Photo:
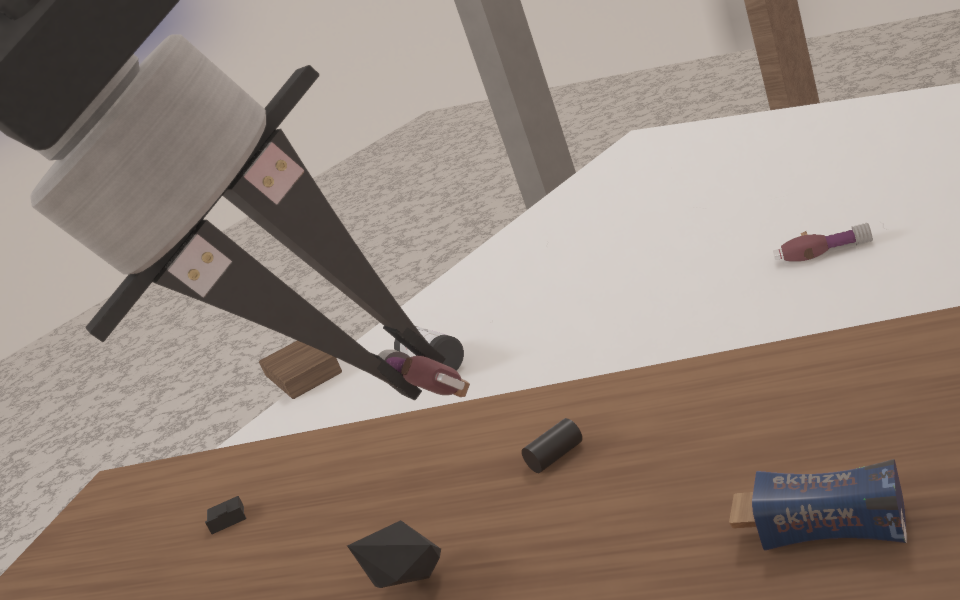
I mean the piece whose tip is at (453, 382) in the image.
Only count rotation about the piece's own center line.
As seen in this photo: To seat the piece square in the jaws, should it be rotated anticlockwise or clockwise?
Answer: clockwise
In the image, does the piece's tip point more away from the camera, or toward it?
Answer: toward
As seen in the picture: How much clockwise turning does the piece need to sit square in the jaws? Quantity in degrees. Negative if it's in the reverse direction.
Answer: 16
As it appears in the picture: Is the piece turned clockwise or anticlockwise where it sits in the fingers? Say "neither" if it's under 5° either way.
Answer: anticlockwise
